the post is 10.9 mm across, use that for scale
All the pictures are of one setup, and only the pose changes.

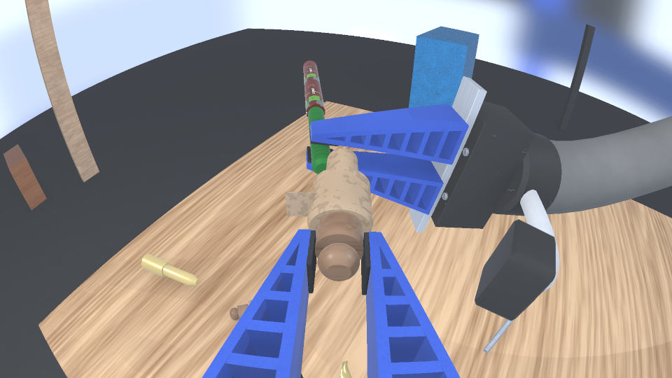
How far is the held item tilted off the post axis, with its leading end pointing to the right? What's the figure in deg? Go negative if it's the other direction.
+7

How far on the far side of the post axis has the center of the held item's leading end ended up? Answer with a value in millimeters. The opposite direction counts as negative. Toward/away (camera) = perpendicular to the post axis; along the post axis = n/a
-6.3

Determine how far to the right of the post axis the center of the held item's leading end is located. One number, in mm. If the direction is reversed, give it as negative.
+10.4
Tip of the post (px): (322, 168)

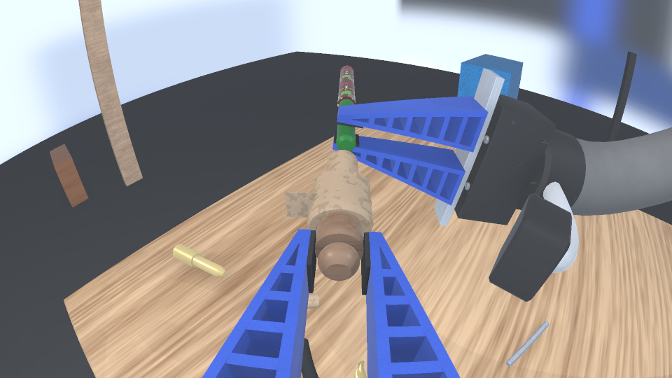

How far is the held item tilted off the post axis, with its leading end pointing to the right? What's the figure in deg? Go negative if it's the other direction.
0

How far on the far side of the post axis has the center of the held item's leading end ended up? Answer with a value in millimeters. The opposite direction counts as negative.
-0.4

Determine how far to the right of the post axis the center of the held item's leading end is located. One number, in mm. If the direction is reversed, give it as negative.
-1.6
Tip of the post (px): (345, 145)

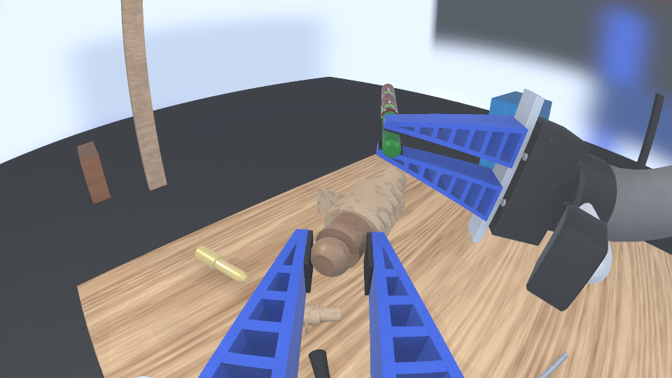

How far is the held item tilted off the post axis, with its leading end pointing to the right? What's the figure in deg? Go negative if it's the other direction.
+19

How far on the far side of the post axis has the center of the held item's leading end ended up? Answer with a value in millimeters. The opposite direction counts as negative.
+4.7

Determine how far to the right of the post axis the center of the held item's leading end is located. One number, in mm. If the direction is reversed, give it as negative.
-0.2
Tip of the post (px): (391, 150)

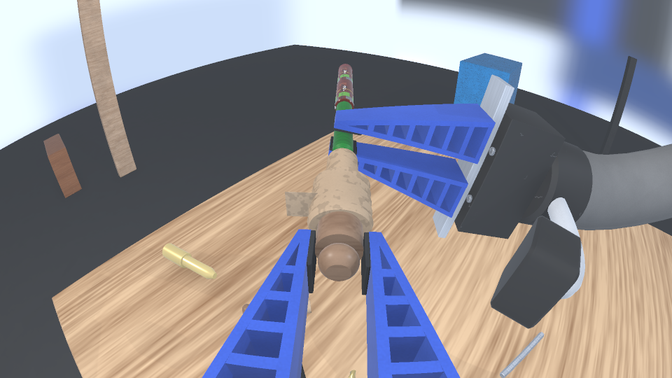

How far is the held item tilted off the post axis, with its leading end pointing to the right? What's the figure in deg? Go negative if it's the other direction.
0

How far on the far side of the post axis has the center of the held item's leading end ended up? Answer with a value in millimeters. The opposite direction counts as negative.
0.0

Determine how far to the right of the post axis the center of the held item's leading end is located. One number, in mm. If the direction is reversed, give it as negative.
0.0
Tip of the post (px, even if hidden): (342, 154)

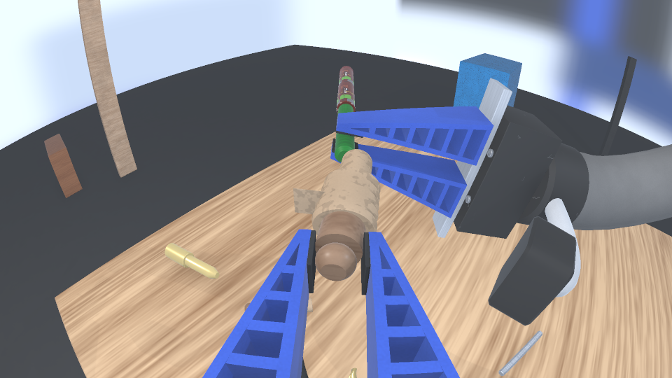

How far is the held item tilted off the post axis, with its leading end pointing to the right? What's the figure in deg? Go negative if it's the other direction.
+7

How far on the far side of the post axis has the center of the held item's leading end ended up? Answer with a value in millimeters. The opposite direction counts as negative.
-2.7

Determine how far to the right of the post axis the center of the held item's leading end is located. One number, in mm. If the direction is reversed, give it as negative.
+6.2
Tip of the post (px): (344, 156)
